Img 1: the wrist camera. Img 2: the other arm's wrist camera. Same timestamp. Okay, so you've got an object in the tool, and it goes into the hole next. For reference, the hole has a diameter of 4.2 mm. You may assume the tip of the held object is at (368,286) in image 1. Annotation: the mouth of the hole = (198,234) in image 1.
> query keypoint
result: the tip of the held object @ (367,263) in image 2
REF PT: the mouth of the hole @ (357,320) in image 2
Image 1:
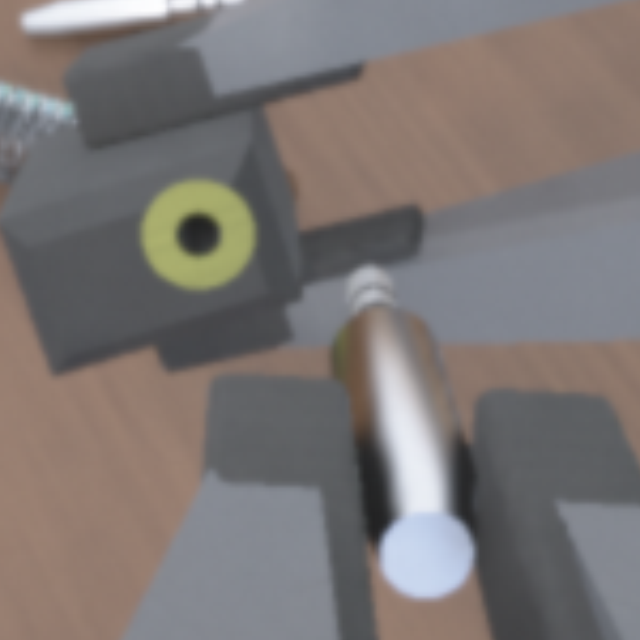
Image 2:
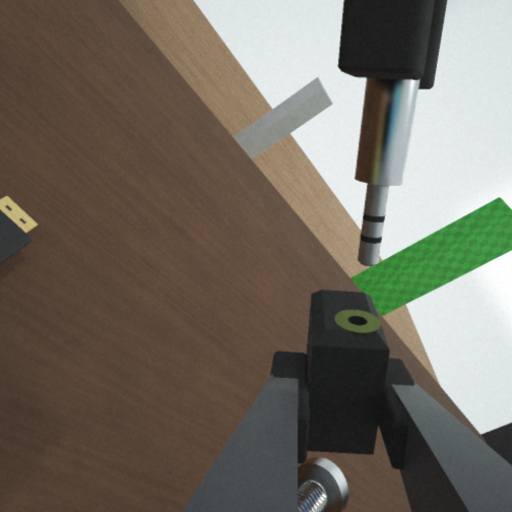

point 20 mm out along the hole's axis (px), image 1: (189,322)
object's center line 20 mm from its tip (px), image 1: (392,395)
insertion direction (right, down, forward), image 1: [-0.02, -0.15, 0.99]
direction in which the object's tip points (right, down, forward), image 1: [-0.04, -0.14, 0.99]
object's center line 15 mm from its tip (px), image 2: (379,174)
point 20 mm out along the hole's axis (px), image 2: (368,232)
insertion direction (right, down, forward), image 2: [-0.07, 0.95, 0.31]
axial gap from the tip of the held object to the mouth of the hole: 18 mm
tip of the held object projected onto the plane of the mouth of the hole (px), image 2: (355,357)
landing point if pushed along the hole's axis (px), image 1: (355,209)
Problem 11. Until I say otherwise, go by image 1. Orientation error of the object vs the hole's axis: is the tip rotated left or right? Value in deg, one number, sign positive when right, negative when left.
-1
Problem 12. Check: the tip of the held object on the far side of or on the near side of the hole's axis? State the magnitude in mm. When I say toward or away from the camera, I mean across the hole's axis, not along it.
2 mm to the near side
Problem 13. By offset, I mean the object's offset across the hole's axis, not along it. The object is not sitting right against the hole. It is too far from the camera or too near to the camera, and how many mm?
Too near to the camera, by 2 mm.
